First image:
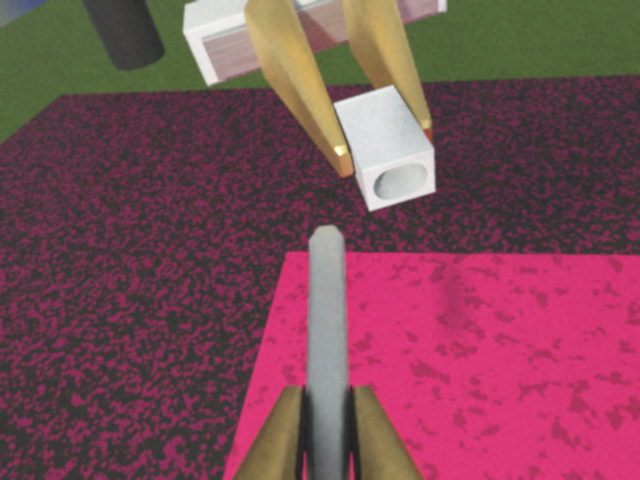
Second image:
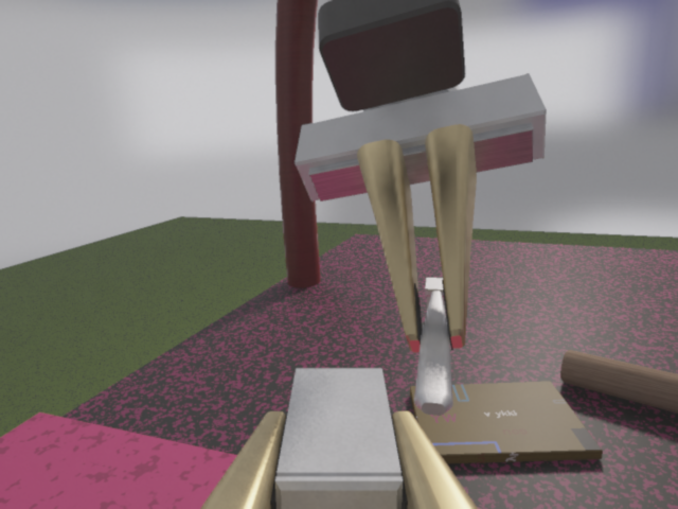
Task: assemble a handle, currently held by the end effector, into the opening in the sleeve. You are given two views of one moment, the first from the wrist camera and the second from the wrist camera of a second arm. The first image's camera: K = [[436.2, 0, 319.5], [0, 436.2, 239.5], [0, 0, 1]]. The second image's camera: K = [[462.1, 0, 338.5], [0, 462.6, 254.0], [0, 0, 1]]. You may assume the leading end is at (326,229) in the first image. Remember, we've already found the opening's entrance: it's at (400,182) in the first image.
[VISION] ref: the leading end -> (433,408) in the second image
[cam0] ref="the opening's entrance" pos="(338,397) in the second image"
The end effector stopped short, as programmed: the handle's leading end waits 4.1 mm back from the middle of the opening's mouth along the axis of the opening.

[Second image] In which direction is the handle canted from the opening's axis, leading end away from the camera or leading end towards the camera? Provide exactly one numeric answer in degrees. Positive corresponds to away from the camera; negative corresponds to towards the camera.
-6

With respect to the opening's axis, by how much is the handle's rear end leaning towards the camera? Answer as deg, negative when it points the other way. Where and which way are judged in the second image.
-6

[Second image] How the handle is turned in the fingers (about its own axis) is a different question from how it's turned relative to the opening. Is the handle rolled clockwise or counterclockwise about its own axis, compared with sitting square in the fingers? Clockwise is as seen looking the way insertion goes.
Counterclockwise

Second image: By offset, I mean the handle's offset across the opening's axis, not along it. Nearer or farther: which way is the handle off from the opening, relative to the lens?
Farther

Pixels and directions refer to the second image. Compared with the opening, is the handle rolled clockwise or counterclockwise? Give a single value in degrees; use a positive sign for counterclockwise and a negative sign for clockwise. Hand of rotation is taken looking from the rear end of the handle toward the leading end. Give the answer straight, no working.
-1

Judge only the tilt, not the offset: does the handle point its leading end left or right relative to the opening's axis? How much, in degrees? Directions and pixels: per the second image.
Left, 11°

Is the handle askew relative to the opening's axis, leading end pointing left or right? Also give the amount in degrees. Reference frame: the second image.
Left, 11°

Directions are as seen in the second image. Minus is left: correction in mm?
-23.0 mm

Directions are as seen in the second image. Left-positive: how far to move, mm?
23.0 mm
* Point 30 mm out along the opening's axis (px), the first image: (438,258)
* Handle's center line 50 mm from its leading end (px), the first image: (327,401)
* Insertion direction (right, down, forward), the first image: [-0.19, -0.71, 0.68]
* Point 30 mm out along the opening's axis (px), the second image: (338,344)
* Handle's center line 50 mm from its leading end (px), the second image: (435,339)
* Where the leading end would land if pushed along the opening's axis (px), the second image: (436,418)
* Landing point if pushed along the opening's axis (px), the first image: (324,219)
